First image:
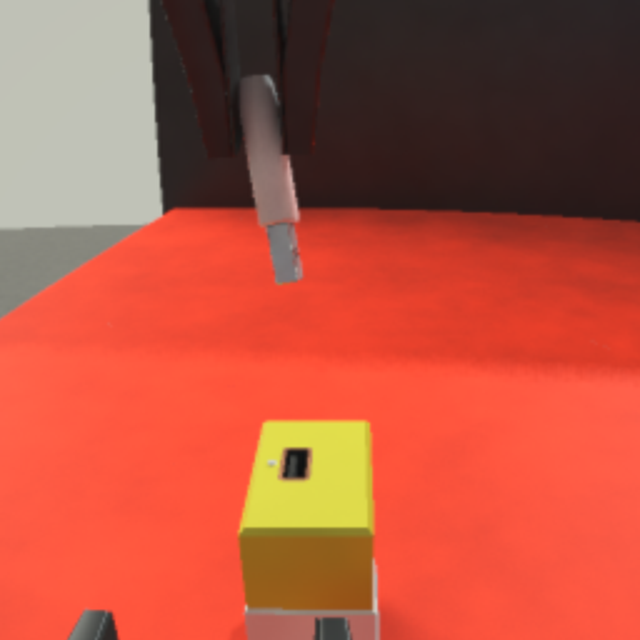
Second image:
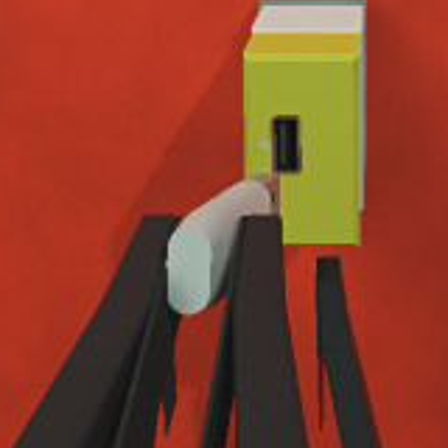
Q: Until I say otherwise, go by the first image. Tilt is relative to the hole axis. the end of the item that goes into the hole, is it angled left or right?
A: right

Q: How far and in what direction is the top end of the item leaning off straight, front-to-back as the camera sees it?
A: 14.4° away from the camera

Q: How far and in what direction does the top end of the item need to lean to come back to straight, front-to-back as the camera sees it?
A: 14.4° toward the camera

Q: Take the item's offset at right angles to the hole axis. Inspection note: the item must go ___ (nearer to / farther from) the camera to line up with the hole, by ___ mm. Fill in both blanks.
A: Nearer to, 4.4 mm

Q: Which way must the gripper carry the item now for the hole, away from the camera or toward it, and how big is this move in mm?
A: Toward the camera, 4.4 mm.
